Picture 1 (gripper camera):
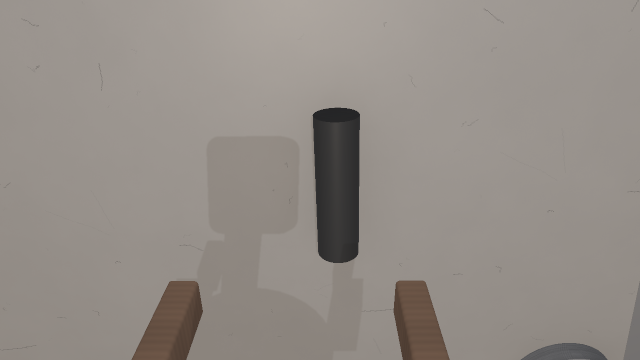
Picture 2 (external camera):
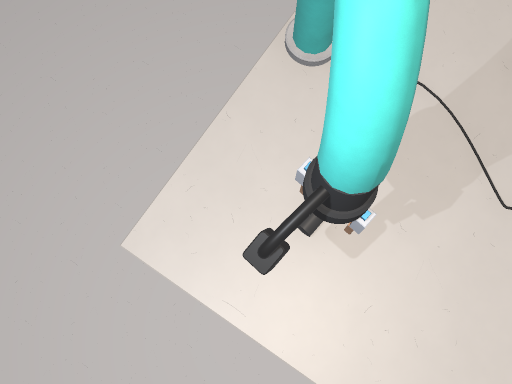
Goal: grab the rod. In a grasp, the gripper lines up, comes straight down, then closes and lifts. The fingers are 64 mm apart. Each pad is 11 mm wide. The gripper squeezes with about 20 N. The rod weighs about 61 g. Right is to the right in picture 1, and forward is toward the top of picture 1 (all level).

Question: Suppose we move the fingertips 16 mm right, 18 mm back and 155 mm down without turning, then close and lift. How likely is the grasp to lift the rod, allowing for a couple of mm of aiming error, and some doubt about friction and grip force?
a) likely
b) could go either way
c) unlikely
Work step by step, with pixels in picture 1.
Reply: Open fingertips: (286, 159) and (383, 159)
Their height above the table: 11 mm
Way in: clear.
The fingers overlap it by 18 mm from their tips.
Width at the pads: 28 mm
Once gripped, the pads press on it head-on.
Weight: about 61 g
Center of mass: (337, 187), 19 mm horizontally from the middle of where it's gripped
The pads can hold that.
Answer: a

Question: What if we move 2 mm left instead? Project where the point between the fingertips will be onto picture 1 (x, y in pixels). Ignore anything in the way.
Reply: (292, 297)

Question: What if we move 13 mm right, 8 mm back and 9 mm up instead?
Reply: (336, 336)
